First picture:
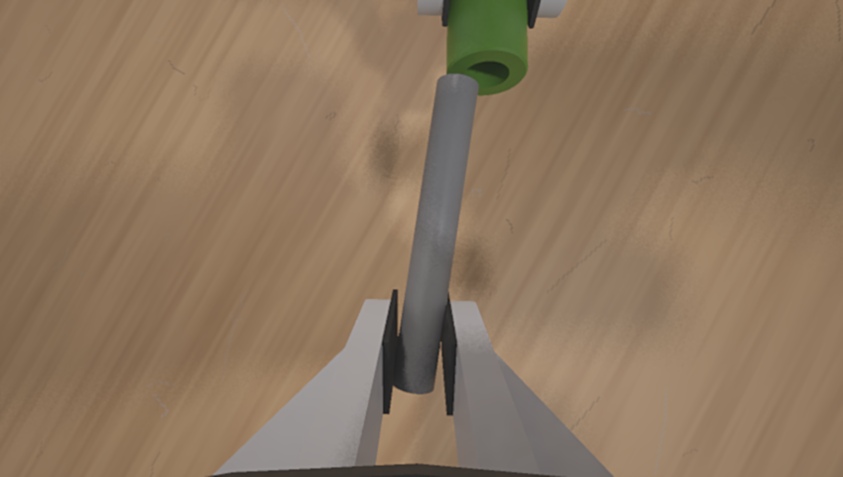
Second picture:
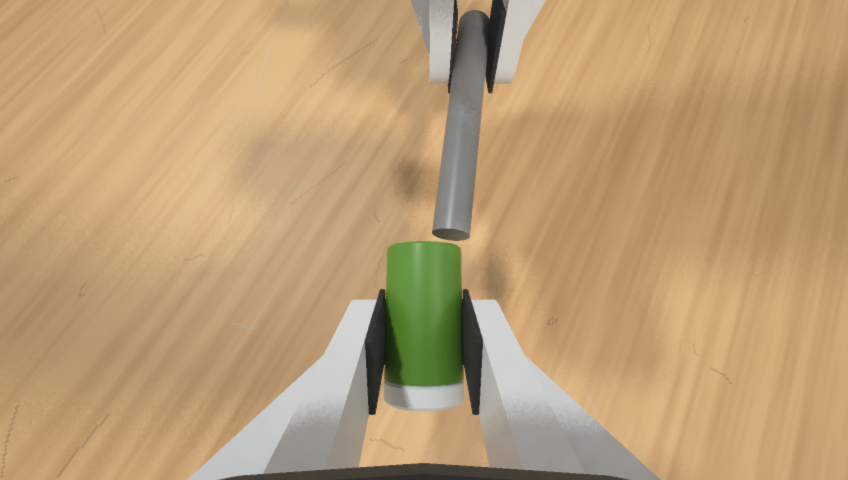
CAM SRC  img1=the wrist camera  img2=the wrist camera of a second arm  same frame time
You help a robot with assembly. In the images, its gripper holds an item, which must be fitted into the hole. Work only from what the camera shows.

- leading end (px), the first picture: (457, 84)
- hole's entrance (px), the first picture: (486, 75)
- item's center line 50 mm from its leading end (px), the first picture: (420, 333)
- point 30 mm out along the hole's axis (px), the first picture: (486, 220)
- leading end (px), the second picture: (450, 234)
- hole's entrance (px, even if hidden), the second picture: (423, 247)
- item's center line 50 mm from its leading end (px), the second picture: (471, 54)
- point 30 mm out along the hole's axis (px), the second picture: (423, 124)
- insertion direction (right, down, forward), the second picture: [0.00, 0.98, -0.20]
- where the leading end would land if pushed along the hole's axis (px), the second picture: (450, 247)
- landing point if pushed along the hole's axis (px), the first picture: (457, 72)
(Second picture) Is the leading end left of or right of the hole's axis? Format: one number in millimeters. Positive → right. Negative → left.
5.9
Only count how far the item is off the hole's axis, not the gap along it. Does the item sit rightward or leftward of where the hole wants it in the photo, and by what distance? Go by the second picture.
Rightward, 5.9 mm
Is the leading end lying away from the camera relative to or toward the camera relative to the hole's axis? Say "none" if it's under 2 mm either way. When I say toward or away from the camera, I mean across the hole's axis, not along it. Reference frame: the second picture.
none
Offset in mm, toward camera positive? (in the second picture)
0.7 mm
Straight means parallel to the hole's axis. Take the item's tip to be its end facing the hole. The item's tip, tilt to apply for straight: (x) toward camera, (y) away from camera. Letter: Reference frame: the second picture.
y
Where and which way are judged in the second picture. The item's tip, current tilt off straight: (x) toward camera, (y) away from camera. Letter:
x
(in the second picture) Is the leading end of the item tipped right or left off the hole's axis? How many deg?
left, 7.1 degrees
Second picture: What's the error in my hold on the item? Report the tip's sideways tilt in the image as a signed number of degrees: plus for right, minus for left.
-7.1°
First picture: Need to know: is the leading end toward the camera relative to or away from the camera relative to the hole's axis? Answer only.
toward
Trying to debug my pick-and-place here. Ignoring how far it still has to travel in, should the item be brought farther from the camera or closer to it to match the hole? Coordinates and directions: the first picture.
Farther
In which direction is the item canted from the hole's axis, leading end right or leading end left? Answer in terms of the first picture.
right
